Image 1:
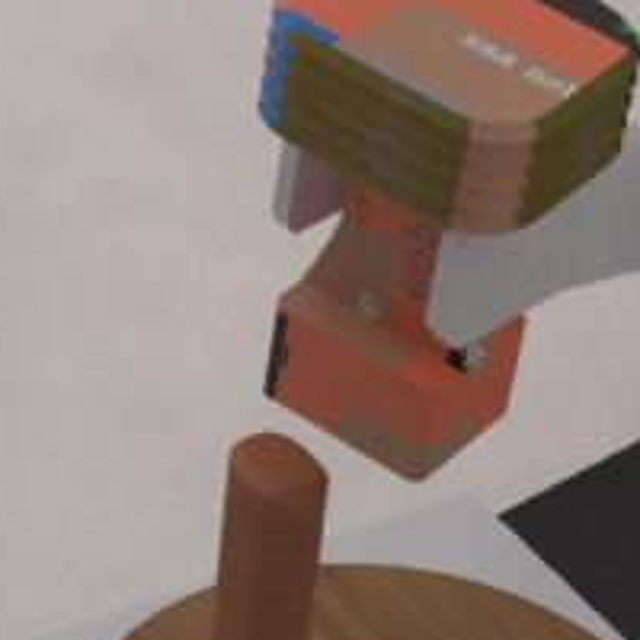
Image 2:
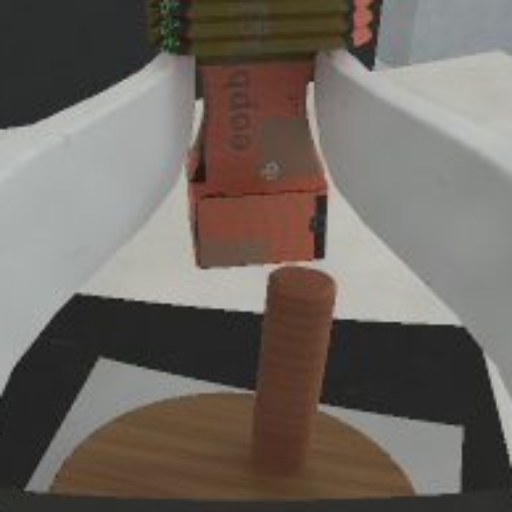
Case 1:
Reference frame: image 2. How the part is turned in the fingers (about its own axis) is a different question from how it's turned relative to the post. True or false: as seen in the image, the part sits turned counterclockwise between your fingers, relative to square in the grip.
True
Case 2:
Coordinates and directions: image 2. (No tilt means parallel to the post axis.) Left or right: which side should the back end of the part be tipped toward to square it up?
Right
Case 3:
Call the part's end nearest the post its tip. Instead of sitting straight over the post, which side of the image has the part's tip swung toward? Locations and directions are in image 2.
Right
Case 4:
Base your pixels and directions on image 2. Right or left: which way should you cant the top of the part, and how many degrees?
Right, 4.6 degrees
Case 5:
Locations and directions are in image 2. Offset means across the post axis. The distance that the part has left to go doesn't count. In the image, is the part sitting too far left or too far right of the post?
Left
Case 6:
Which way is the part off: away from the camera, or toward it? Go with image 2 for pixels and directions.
toward
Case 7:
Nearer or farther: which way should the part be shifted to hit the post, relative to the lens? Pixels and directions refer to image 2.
Farther
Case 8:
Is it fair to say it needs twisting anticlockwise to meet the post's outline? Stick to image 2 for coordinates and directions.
No
